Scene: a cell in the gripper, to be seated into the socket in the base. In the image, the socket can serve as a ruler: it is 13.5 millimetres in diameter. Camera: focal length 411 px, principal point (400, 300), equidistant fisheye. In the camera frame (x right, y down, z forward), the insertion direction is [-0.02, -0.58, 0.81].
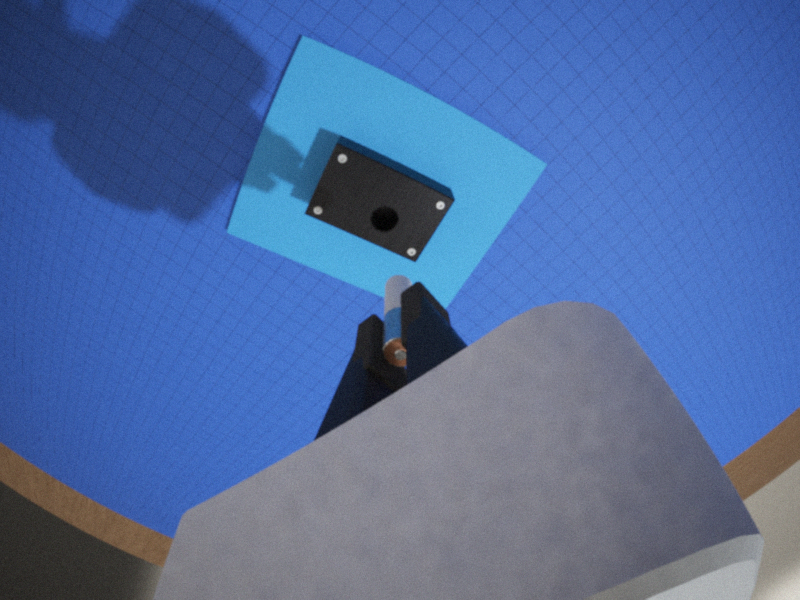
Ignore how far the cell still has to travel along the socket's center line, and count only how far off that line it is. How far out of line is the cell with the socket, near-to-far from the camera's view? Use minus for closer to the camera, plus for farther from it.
+3 mm
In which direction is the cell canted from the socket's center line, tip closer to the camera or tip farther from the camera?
Farther
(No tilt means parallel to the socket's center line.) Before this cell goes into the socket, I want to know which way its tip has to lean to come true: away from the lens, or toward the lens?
Toward the lens
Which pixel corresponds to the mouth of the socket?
(384, 219)
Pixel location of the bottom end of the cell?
(398, 286)
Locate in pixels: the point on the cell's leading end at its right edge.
(411, 286)
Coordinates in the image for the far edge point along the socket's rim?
(384, 231)
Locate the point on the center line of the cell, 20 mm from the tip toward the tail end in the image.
(399, 312)
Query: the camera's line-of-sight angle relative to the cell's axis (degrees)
26
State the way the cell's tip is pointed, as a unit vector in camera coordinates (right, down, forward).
[-0.01, -0.46, 0.89]
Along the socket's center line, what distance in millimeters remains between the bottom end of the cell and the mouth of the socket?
55 mm
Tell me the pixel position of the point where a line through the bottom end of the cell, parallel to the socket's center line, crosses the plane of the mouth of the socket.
(396, 225)
